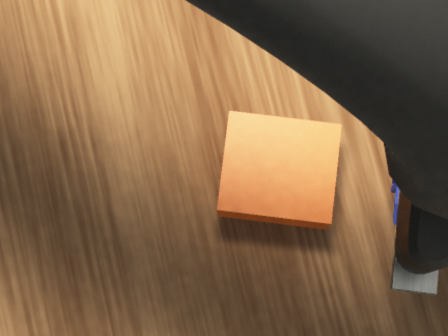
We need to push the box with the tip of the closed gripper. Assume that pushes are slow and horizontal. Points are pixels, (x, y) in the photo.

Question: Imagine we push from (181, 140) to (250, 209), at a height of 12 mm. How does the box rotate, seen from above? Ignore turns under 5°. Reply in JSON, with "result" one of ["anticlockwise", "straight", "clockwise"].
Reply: {"result": "anticlockwise"}
